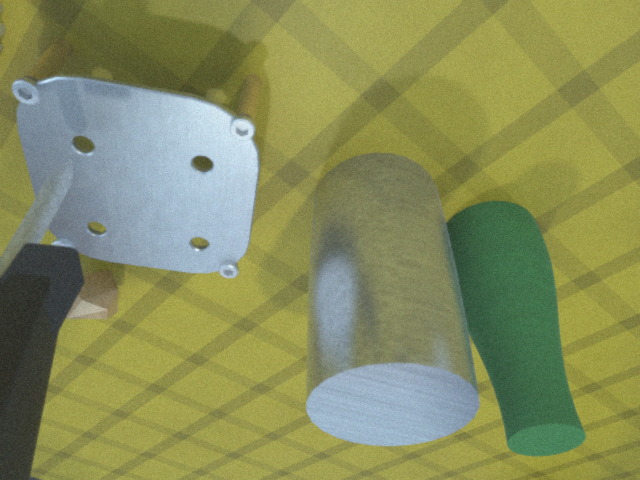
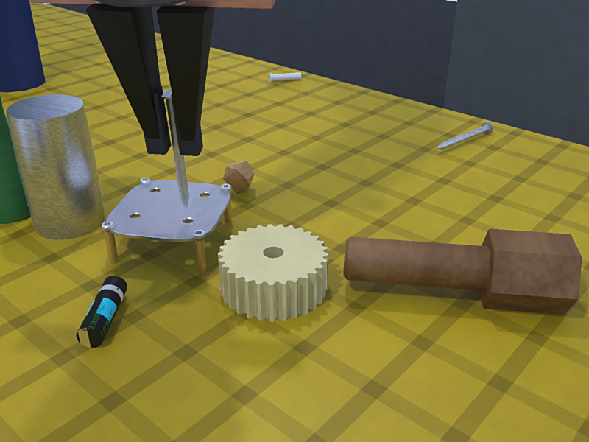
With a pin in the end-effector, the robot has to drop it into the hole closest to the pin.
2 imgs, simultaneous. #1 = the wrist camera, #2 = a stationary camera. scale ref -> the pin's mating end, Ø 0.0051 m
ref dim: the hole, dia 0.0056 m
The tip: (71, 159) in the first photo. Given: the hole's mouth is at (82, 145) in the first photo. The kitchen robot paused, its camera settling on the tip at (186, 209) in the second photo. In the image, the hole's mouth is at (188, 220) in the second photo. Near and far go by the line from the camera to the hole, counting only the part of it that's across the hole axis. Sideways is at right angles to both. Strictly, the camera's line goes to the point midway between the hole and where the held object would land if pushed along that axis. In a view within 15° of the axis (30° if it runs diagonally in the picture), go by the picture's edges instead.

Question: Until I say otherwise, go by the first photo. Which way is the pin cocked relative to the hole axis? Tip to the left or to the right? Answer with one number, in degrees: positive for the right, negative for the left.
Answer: -1
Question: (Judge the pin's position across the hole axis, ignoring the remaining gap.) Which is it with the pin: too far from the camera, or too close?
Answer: Too close to the camera, 1.0 mm.
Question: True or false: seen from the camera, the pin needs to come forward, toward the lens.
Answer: False
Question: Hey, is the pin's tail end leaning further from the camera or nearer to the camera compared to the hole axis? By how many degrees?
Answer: Nearer, 1 degree
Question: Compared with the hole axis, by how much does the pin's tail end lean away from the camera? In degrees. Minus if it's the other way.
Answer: -1
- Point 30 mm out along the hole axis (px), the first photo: (36, 223)
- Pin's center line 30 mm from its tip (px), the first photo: (24, 243)
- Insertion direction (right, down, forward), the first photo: [0.02, -0.71, 0.71]
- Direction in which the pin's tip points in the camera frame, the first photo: [0.00, -0.70, 0.71]
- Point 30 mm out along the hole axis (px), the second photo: (183, 171)
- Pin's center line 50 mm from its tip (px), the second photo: (174, 124)
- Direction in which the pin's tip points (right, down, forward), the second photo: [0.02, 0.85, 0.52]
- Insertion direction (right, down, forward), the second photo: [0.00, 0.86, 0.51]
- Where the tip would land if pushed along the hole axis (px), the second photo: (187, 221)
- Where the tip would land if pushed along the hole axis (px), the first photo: (82, 142)
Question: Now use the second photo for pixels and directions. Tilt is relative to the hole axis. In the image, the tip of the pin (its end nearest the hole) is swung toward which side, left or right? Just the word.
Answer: right
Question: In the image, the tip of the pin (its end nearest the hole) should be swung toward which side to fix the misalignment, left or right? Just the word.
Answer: left
